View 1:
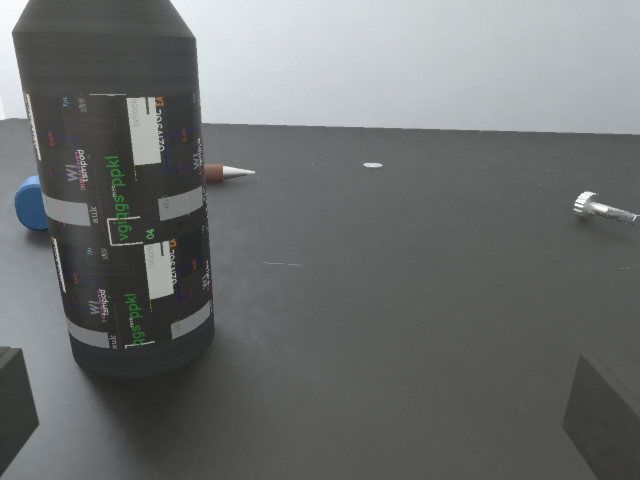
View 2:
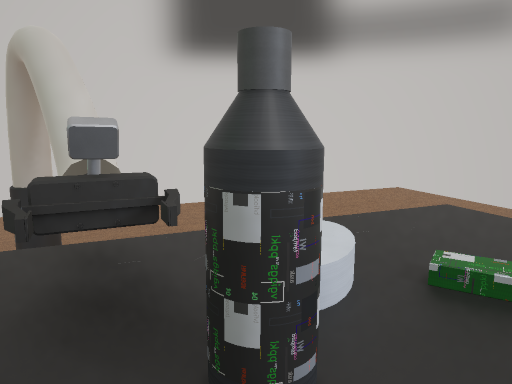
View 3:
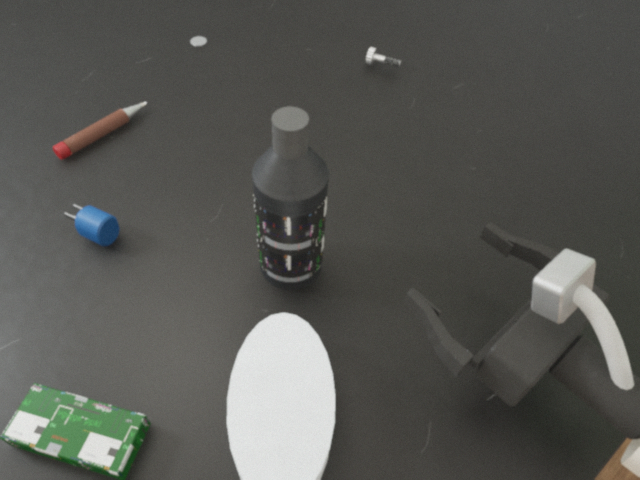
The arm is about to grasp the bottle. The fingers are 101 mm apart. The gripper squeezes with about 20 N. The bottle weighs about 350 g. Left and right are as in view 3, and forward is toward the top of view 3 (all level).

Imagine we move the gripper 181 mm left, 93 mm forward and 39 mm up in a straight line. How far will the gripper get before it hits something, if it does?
About 104 mm
